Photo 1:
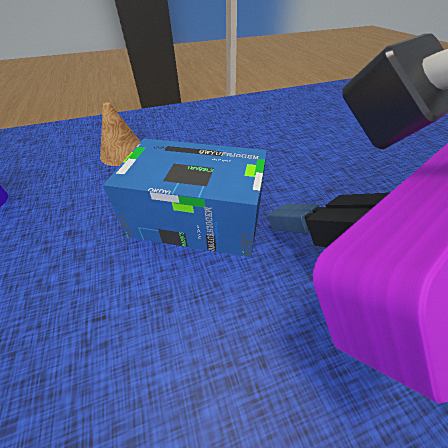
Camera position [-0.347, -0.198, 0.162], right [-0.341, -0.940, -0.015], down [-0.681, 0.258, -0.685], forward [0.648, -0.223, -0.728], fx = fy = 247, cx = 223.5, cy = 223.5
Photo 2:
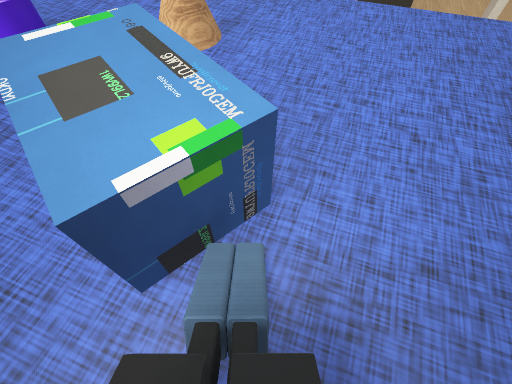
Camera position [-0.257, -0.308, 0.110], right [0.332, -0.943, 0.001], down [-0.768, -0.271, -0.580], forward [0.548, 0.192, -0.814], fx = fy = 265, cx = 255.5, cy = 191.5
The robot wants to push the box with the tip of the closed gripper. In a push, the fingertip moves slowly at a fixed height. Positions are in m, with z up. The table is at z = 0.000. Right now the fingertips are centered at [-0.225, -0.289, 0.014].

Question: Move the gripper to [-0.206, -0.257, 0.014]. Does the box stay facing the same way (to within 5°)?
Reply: Yes.

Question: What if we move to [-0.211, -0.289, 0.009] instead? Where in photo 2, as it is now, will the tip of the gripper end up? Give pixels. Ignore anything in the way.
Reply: [248, 234]

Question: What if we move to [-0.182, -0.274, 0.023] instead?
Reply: [240, 153]

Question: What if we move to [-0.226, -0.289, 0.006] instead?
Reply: [236, 268]

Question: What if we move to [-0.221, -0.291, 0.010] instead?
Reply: [244, 256]
